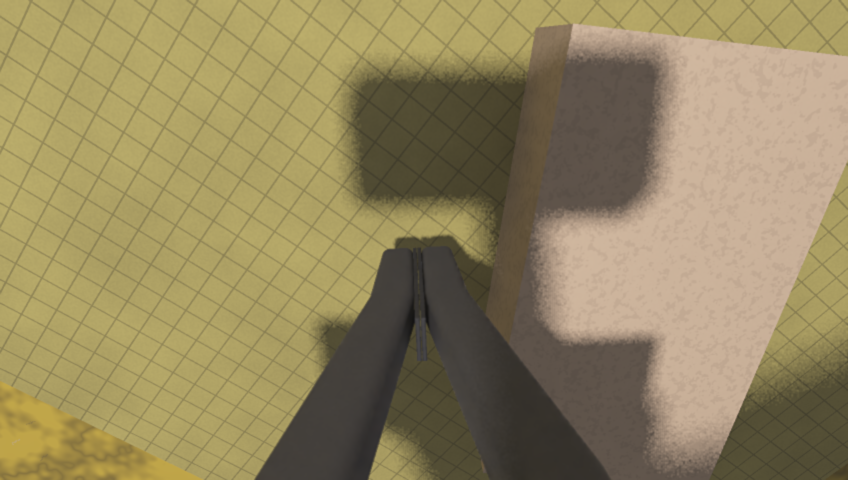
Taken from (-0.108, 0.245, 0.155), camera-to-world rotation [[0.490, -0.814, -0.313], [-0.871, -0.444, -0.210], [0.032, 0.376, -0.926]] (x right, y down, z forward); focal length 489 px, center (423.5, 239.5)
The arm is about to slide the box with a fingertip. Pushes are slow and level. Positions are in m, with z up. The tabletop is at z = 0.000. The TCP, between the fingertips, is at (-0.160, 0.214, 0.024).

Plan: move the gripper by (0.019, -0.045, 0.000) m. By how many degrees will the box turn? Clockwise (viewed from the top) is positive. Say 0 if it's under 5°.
0
